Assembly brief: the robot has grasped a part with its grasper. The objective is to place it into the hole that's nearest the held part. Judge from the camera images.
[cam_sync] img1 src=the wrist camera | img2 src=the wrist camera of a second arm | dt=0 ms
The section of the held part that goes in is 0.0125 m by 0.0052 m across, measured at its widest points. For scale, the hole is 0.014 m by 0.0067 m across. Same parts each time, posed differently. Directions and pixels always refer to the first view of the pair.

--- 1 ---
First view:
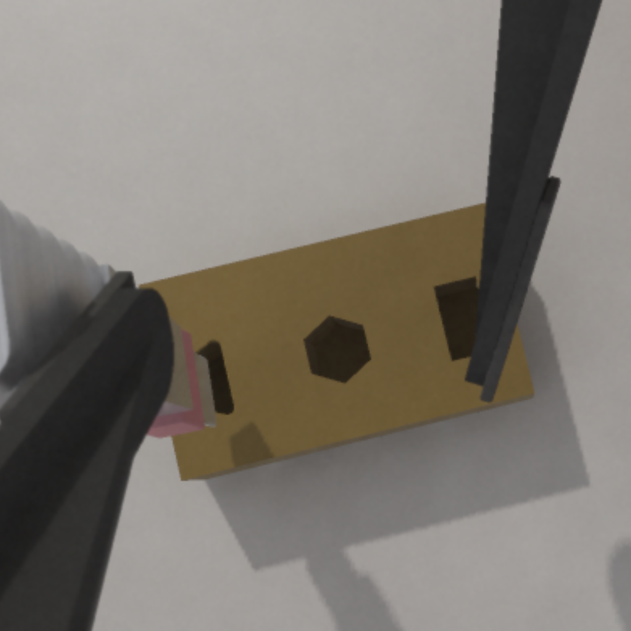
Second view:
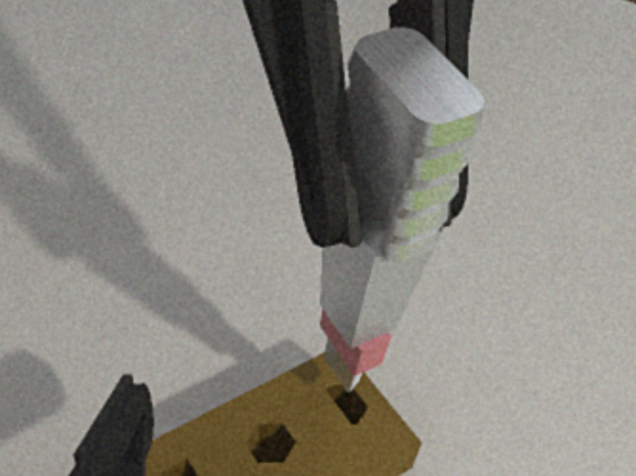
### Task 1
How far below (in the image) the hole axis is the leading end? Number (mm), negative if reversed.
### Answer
3.1

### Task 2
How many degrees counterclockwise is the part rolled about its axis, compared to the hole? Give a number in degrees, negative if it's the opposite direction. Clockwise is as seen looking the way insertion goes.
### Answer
-2.6

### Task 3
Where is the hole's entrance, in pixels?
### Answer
[209, 380]

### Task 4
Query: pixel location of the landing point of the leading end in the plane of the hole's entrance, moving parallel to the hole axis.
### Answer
[213, 398]

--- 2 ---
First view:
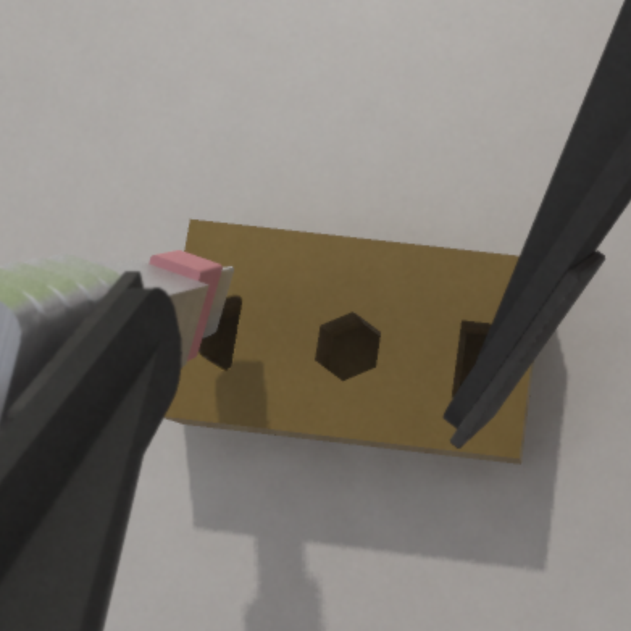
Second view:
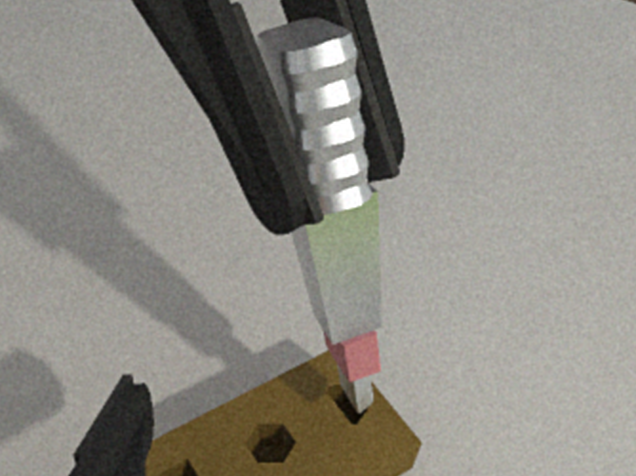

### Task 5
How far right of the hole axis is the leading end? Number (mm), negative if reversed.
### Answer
1.5

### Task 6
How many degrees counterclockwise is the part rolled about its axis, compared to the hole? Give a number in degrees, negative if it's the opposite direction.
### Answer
-13.1

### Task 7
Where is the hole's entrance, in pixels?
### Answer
[218, 331]

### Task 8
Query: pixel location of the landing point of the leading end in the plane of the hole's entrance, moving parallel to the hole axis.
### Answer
[227, 307]
